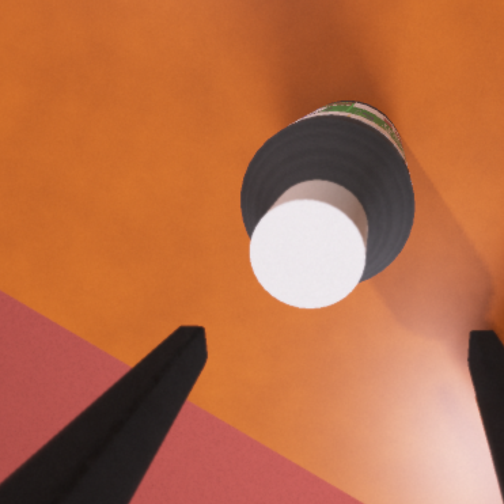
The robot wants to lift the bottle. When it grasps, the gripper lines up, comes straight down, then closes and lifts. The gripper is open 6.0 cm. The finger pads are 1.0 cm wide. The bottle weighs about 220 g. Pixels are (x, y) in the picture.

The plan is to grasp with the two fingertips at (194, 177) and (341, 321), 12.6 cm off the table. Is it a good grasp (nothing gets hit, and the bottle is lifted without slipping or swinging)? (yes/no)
no
